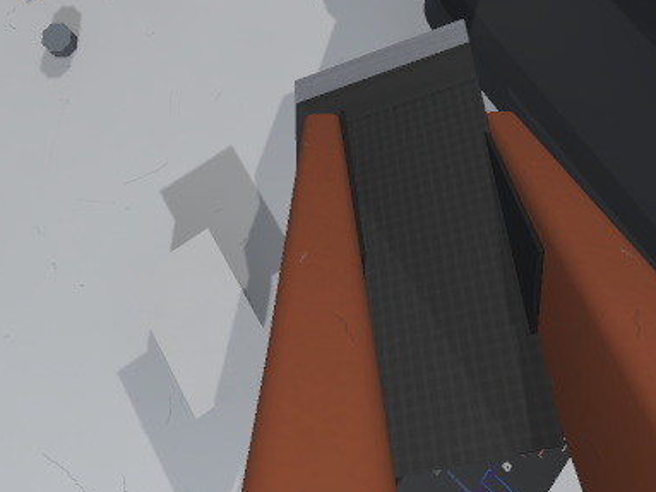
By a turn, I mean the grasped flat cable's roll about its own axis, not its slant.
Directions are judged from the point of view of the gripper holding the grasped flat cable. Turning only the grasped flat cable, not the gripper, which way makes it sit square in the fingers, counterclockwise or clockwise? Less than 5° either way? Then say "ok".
clockwise
